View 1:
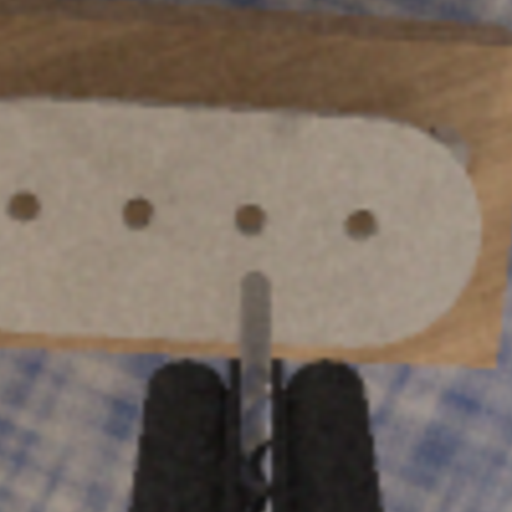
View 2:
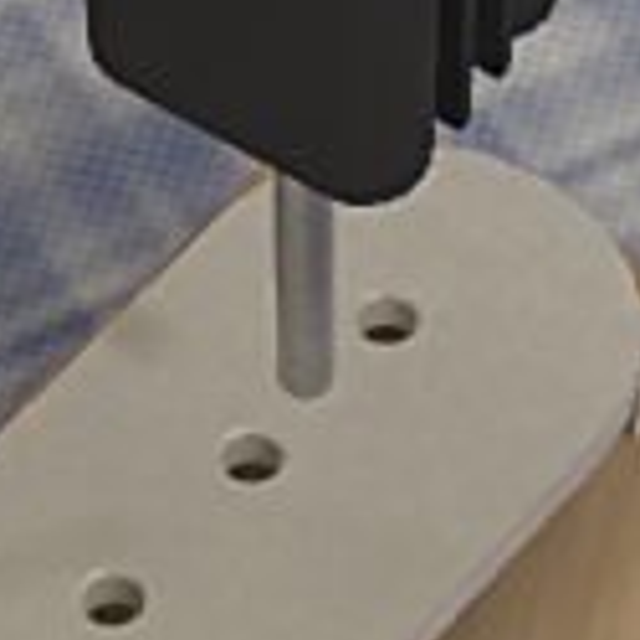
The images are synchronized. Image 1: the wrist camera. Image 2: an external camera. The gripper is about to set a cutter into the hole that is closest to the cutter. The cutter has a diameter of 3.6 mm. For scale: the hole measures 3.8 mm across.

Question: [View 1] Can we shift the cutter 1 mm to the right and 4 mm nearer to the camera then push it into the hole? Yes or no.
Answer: No. Swing the cutter's rear end 5° to the right and 2° nearer to the camera, pivoting on its leading end. Then make that move, and push it straight in.
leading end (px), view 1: (255, 284)
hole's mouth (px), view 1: (250, 219)
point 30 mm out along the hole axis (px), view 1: (273, 310)
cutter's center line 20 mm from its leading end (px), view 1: (255, 362)
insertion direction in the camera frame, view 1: [-0.08, -0.21, 0.97]
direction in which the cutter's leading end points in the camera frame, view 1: [0.00, -0.26, 0.96]
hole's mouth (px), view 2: (251, 454)
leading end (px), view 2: (306, 377)
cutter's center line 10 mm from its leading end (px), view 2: (305, 285)
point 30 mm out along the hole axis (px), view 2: (246, 137)
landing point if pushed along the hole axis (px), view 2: (306, 488)
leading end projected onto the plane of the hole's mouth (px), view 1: (248, 252)
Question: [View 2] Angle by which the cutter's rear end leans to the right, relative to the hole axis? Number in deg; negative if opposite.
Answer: 0
